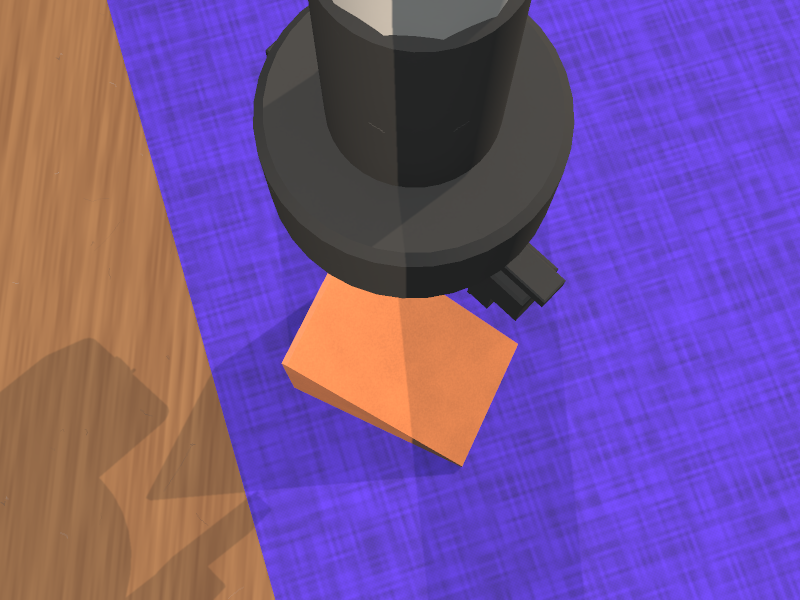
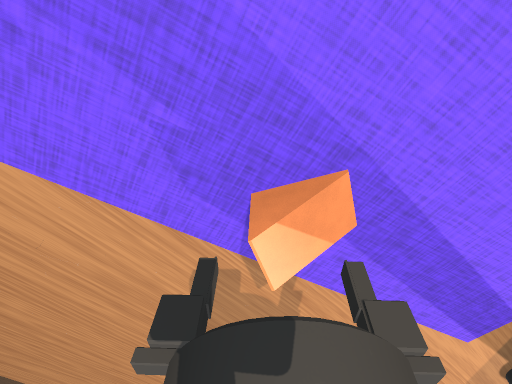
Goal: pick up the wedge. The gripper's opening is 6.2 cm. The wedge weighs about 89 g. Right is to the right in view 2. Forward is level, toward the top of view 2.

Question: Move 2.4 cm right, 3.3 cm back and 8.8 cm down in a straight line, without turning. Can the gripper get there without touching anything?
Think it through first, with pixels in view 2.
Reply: Path of the gripper's tip: [279, 265] to [302, 207]
Height above the table: 7.7 cm to -1.1 cm
After 5.7 cm, a finger hits the wedge at [249, 243].
Answer: No
